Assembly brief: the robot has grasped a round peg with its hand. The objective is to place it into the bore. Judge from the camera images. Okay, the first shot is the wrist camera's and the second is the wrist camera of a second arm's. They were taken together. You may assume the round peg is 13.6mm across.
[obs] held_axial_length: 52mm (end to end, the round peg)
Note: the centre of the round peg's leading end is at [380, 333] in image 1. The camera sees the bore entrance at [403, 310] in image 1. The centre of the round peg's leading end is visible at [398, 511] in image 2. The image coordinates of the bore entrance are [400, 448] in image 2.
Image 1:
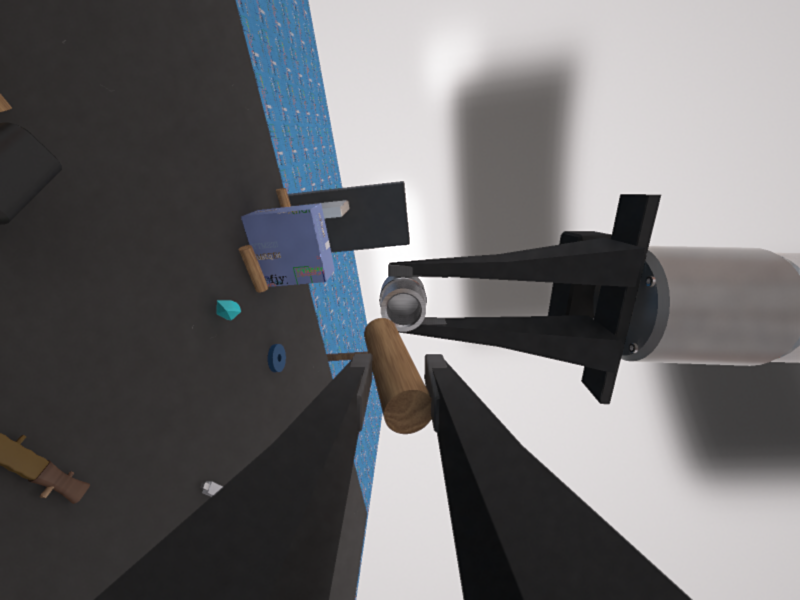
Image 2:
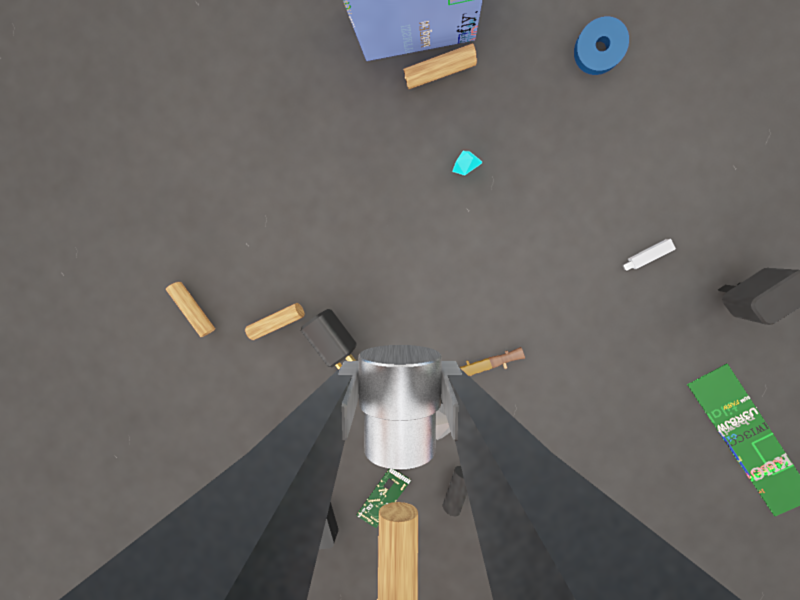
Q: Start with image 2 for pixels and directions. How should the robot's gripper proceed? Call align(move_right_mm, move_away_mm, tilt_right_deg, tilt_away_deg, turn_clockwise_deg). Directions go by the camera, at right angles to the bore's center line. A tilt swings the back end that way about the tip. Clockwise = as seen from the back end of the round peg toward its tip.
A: align(0.5, -9.5, 1, 11, 0)
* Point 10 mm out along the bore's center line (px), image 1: [403, 318]
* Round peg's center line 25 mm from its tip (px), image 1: [391, 362]
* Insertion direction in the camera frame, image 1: [0.00, -0.32, 0.95]
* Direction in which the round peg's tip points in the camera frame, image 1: [-0.20, -0.30, 0.93]
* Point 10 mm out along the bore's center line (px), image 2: [400, 478]
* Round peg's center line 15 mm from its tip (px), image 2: [398, 557]
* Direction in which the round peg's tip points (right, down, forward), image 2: [0.01, -0.99, 0.11]
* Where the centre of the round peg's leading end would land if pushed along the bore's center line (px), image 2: [398, 433]
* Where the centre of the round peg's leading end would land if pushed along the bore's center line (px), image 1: [383, 309]
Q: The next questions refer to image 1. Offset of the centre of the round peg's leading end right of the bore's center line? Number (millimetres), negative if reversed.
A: -9.5
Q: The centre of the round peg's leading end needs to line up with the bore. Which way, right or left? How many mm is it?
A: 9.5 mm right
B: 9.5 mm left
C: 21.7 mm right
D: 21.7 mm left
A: A
